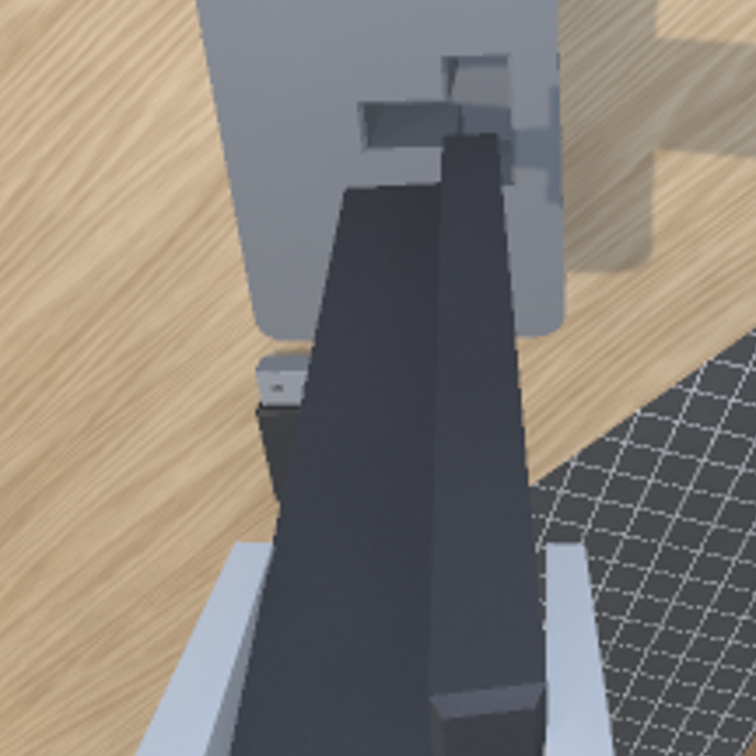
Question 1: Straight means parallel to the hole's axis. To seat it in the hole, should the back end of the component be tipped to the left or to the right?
left
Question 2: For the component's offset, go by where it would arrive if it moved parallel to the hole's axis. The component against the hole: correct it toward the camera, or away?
toward the camera
